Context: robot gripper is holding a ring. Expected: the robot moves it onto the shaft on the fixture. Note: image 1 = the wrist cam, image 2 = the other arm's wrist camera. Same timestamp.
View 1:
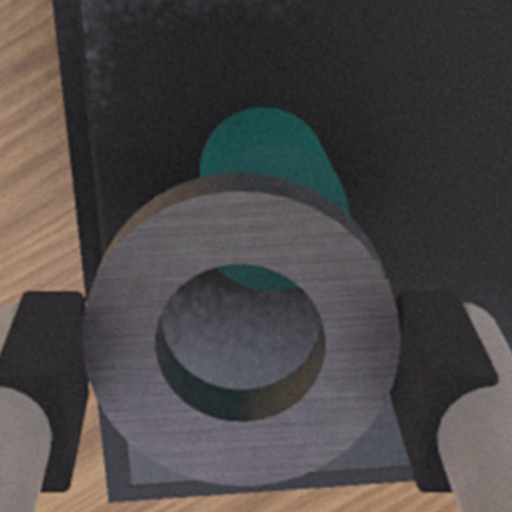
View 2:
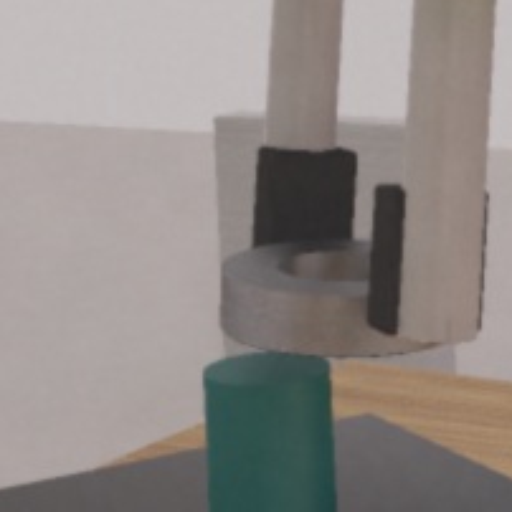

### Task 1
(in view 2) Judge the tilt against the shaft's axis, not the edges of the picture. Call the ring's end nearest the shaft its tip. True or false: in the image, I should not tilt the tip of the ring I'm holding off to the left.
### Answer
True

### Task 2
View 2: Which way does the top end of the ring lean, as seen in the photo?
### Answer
Right

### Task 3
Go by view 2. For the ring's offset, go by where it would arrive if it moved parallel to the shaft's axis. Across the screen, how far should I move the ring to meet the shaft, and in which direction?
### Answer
10.3 mm to the left

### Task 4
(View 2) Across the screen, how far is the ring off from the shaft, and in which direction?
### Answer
10.3 mm to the right

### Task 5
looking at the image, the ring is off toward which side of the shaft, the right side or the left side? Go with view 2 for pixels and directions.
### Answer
the right side
